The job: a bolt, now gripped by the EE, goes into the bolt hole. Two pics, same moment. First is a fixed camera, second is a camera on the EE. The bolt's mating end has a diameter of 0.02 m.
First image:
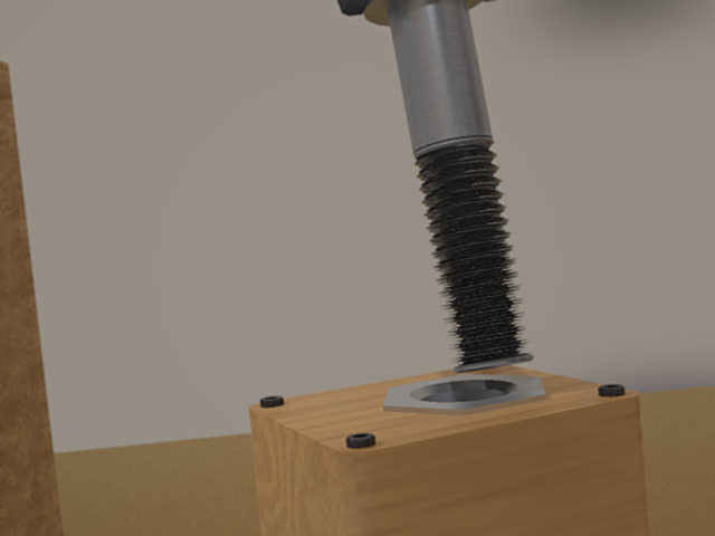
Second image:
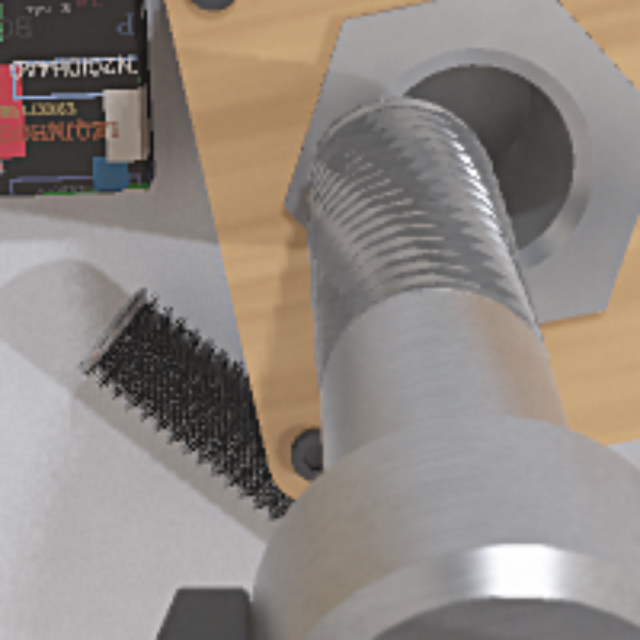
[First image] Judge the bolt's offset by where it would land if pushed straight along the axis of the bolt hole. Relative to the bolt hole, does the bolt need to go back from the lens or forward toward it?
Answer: Forward toward the lens, 3.7 mm.
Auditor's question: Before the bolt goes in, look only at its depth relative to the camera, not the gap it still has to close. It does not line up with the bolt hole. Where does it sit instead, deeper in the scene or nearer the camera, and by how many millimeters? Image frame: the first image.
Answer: Deeper in the scene, 3.7 mm
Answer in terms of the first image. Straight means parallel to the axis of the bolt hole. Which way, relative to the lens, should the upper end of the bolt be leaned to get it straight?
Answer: Toward the lens
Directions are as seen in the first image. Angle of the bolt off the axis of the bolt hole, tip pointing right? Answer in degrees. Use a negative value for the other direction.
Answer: 5
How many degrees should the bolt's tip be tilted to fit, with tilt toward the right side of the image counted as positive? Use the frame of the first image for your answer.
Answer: -5°
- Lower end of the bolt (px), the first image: [493, 366]
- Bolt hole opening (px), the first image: [463, 390]
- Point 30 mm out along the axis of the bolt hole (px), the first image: [452, 262]
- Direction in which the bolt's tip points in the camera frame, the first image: [0.17, 0.98, -0.09]
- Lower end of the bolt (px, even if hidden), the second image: [398, 183]
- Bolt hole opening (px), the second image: [475, 165]
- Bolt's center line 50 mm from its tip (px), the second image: [434, 383]
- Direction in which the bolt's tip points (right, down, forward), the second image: [0.00, -0.29, 0.96]
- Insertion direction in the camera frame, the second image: [0.04, -0.12, 0.99]
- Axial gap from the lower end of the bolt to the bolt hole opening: 4.3 mm
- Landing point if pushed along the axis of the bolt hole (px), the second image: [397, 177]
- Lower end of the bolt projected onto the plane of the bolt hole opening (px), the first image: [495, 385]
